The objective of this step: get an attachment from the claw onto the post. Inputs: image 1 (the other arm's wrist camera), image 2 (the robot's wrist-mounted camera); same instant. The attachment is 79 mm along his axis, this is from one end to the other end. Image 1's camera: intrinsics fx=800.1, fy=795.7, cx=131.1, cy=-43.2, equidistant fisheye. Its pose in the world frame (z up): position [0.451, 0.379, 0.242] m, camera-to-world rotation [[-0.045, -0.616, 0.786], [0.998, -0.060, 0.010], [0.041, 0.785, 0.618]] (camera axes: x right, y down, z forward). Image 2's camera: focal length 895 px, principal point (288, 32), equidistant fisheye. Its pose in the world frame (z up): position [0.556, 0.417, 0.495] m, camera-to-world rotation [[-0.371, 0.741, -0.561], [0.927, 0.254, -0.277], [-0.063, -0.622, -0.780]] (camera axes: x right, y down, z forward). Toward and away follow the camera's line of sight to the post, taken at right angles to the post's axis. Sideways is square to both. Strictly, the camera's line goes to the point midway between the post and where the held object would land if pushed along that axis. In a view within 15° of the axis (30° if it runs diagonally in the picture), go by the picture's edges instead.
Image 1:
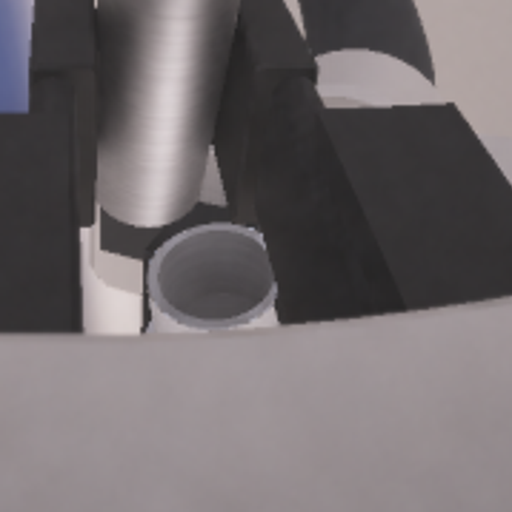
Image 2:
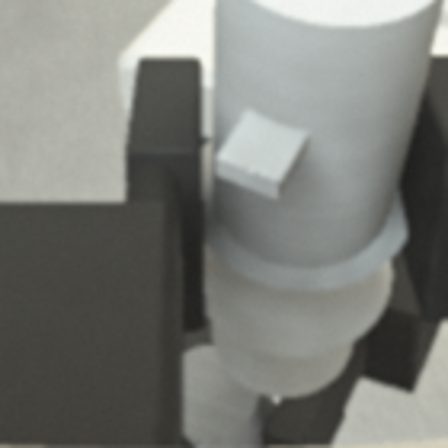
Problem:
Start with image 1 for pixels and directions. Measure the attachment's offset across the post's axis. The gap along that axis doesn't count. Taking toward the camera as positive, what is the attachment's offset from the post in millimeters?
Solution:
7.6 mm

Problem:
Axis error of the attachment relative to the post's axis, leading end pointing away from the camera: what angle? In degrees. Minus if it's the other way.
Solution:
8

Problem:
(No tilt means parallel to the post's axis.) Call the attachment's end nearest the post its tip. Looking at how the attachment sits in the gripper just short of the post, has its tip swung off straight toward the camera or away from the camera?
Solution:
Its tip has swung 8° away from the camera.

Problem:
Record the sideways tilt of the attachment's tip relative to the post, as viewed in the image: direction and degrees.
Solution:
Left, 12°

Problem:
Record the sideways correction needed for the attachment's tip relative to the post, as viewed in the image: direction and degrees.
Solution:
Right, 12°

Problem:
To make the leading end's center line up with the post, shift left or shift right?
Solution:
left

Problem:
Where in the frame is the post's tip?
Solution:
(145, 179)

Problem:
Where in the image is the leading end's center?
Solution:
(216, 273)

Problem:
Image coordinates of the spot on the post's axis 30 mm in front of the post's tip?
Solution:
(134, 270)

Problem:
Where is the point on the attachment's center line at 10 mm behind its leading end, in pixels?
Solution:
(218, 308)

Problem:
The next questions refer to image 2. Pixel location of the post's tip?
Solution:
(209, 391)

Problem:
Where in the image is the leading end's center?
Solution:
(282, 334)

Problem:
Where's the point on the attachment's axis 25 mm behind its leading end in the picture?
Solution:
(293, 254)

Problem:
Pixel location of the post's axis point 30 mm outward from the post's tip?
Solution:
(160, 331)

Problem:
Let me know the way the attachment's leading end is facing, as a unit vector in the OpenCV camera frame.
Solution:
[-0.07, 0.72, 0.69]

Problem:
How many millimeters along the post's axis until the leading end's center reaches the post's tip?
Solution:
11.6 mm

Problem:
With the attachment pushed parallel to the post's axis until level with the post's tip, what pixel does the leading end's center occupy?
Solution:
(293, 356)

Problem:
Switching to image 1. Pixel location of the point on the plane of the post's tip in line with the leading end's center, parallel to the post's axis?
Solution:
(227, 236)

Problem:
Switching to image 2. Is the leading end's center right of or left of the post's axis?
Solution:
right

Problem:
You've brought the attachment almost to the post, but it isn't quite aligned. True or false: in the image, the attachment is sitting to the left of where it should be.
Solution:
False
